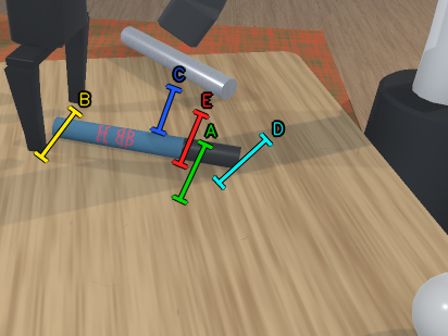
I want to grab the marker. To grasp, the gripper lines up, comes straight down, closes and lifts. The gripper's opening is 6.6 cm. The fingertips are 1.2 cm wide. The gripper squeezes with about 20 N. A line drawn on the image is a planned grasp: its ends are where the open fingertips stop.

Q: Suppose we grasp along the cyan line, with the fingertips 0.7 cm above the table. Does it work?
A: No.
